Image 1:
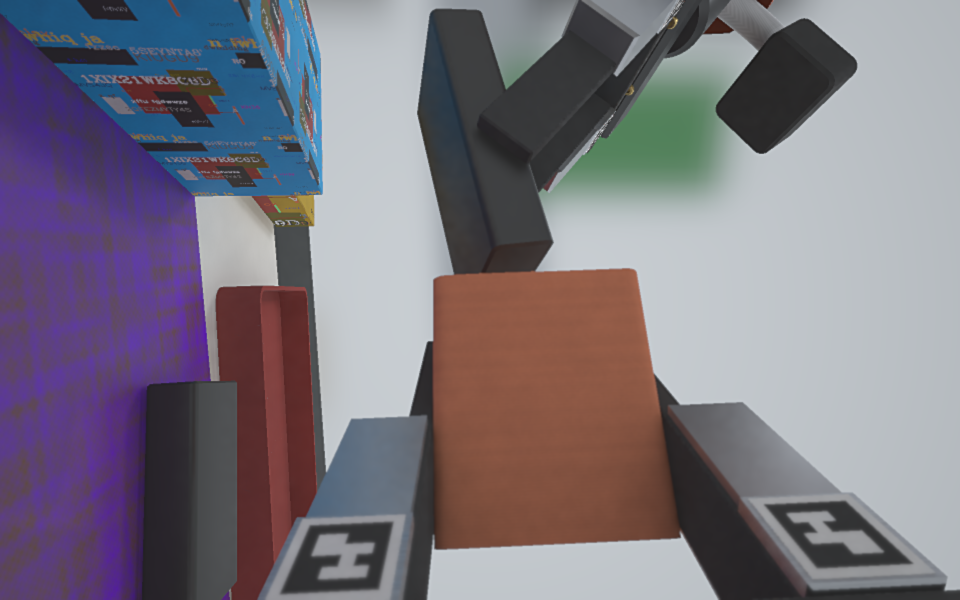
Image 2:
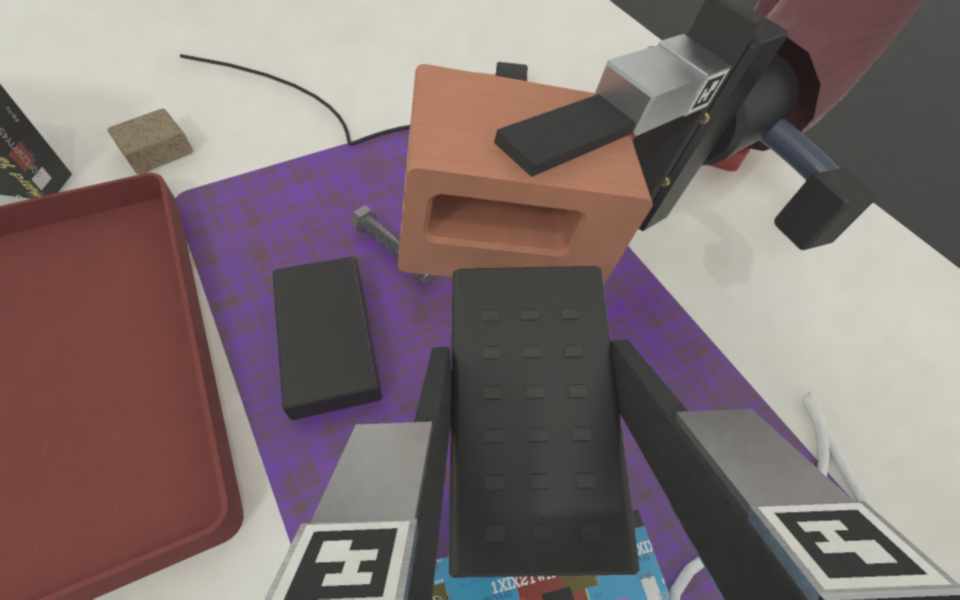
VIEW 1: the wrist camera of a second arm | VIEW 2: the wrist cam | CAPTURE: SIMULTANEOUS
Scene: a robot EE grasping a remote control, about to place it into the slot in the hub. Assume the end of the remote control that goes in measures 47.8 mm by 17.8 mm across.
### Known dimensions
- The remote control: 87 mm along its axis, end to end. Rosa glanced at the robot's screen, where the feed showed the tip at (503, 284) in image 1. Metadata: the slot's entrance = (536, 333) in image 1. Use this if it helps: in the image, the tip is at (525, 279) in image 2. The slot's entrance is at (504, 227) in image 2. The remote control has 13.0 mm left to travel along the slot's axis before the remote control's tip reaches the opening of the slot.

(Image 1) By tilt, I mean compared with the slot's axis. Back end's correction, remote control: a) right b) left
a
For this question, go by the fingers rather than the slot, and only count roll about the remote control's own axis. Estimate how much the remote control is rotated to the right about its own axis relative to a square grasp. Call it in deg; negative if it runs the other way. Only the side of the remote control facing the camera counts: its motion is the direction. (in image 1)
+0.1
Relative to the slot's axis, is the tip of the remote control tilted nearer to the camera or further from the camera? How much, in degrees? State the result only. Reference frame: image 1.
Further, 1.9°
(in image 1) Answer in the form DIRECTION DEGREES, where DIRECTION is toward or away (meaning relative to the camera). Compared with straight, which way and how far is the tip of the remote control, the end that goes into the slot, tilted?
away 1.9
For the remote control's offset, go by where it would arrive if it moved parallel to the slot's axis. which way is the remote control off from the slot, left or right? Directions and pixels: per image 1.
left
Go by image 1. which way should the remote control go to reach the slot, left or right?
right
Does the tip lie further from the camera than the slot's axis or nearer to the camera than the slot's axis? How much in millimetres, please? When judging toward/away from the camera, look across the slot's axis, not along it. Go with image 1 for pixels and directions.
Nearer, 9.6 mm
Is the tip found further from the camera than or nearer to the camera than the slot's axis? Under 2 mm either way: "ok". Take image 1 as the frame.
Nearer
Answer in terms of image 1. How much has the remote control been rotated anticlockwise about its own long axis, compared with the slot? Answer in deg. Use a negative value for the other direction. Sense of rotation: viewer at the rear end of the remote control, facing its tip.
+12.5
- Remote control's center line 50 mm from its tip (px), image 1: (468, 150)
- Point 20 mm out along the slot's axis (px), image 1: (531, 274)
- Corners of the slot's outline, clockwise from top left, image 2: (433, 196), (584, 215), (565, 254), (426, 238)
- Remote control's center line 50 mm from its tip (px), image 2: (534, 430)
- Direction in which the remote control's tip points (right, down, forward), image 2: [-0.02, -0.90, 0.43]
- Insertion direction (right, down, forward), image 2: [-0.04, -0.81, 0.59]
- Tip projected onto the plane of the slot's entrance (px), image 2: (522, 249)
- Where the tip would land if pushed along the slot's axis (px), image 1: (506, 324)
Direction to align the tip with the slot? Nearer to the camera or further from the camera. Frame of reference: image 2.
Nearer
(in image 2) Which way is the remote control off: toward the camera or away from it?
Away from the camera, 11.9 mm.
